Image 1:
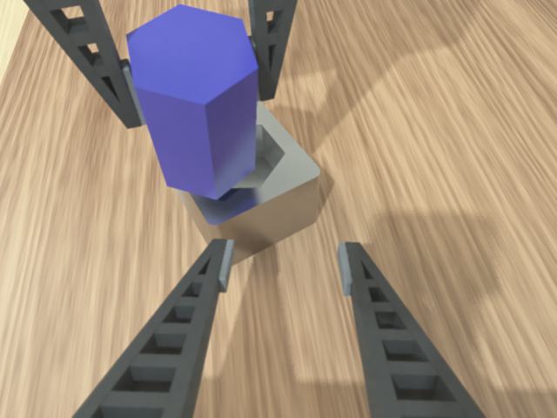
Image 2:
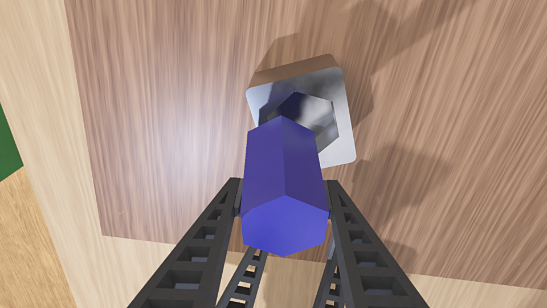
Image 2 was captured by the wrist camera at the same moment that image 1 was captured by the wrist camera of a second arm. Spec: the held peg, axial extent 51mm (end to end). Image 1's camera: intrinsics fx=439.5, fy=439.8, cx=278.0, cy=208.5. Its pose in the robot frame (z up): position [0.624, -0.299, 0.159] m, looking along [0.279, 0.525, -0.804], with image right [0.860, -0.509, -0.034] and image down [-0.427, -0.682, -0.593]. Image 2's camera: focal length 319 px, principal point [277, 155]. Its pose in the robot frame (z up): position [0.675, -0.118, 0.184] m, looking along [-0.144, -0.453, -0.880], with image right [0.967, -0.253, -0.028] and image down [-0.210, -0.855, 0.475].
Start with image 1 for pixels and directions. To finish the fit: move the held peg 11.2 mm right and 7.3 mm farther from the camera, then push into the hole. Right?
Not yet. Tilt the held peg's back end 3 deg left and 11 deg farther from the camera, pivoting on its leading end. Roll it 15 deg counterclockwise, as seen from its back end. Then make that move, and slide it straight in.
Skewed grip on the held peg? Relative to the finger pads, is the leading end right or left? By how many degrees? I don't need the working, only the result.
Left, 3 deg
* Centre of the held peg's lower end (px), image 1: [206, 156]
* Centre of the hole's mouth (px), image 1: [236, 154]
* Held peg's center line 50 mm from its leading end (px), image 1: [191, 53]
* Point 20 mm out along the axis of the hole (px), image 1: [230, 116]
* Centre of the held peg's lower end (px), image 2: [280, 146]
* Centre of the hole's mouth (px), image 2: [303, 127]
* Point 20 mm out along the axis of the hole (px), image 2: [305, 144]
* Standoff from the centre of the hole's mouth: 9.6 mm
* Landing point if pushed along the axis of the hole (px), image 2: [280, 138]
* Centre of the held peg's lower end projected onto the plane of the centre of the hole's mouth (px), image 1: [210, 173]
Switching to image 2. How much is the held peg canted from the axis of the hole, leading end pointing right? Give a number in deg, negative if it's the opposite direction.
-2
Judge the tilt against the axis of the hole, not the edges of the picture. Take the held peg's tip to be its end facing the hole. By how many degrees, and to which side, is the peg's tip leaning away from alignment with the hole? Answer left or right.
2 degrees, left
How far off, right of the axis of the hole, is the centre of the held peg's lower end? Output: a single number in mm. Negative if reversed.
-12.0
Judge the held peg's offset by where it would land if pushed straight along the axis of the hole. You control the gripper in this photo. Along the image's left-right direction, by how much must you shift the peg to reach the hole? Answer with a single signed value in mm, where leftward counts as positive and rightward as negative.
-12.0 mm
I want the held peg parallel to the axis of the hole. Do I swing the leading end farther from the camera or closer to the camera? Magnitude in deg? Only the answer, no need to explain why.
Farther, 11 deg
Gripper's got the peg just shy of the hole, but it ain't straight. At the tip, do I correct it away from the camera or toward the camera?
Away
